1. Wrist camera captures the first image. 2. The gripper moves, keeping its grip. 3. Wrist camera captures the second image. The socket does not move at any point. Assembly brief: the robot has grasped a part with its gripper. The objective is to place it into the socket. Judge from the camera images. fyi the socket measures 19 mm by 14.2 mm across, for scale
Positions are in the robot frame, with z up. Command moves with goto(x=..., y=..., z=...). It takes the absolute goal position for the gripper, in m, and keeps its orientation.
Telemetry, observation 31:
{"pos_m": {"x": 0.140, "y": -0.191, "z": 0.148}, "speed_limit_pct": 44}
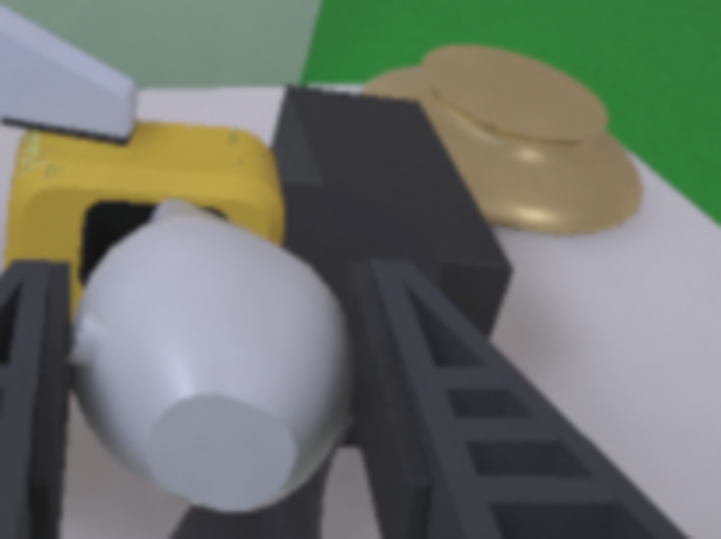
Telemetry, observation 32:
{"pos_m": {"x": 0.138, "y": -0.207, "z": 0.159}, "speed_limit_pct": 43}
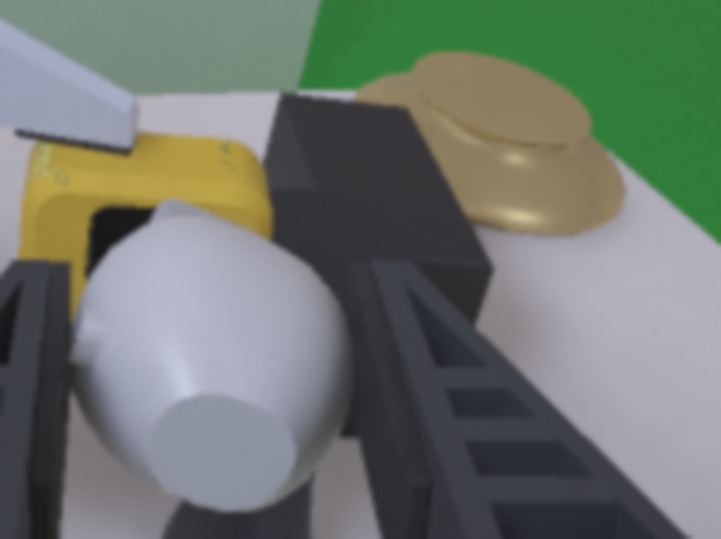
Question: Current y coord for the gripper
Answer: -0.207
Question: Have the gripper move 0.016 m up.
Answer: goto(x=0.138, y=-0.207, z=0.175)
